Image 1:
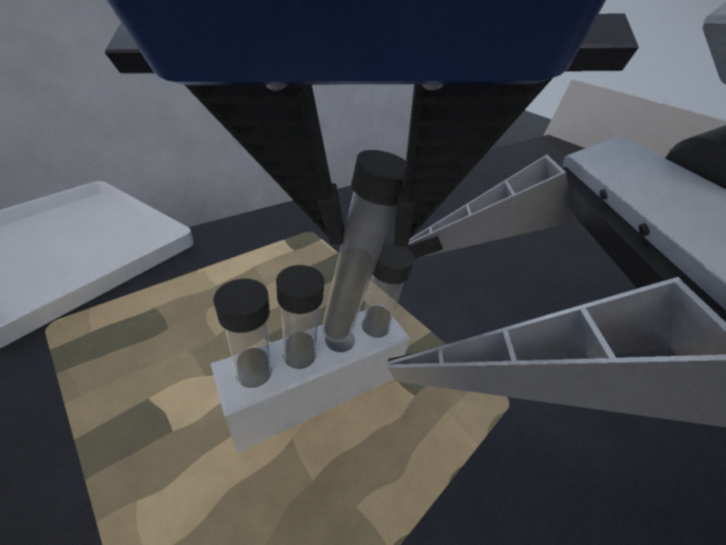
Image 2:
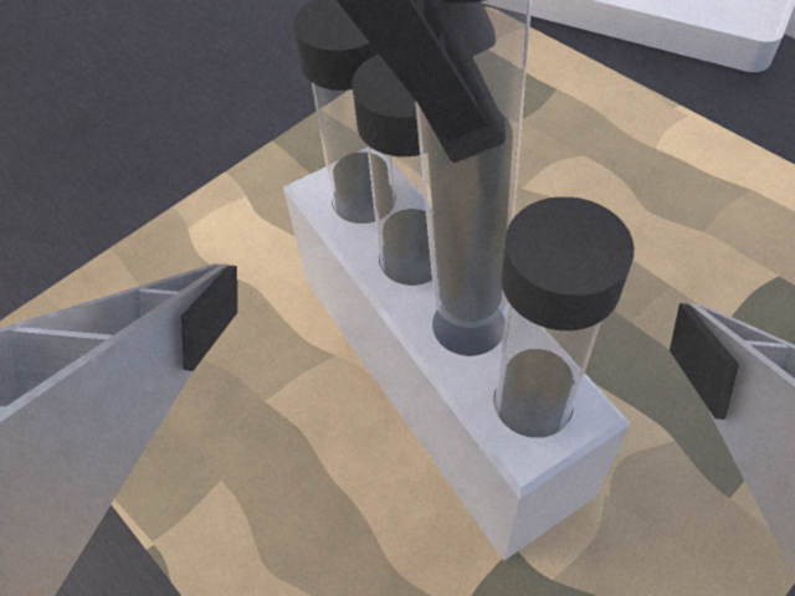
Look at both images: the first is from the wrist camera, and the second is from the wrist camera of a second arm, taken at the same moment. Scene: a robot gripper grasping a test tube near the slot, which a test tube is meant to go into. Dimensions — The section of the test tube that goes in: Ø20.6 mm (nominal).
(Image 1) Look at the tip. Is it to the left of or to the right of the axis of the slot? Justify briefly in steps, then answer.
Tip at [336, 330], slot at [340, 339]
Gap along the axis ≈ 9.1 mm
Pushed straight in, it lands at [335, 338]
Its miss has a component of 4.7 px to the left
Scale that way ≈ 1.43 px/mm
Offset = 4.7 / 1.43 = 3.3 mm
Answer: left

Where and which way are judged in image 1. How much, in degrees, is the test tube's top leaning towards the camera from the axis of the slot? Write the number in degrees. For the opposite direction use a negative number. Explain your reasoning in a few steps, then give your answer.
If it were straight, the test tube would be seen about 38° from end-on
It's seen about 36° from end-on
Its top leans 38 - 36 = 2° nearer to the camera, so its tip points further from the camera
Answer: 2
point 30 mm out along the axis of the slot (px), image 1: [344, 311]
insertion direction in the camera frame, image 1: [-0.13, 0.73, 0.67]
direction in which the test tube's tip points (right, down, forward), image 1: [-0.22, 0.69, 0.69]
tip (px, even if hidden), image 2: [470, 296]
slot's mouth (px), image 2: [469, 324]
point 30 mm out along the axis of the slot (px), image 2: [472, 260]
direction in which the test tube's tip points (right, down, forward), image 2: [0.09, 0.49, 0.87]
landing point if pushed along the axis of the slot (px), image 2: [469, 314]
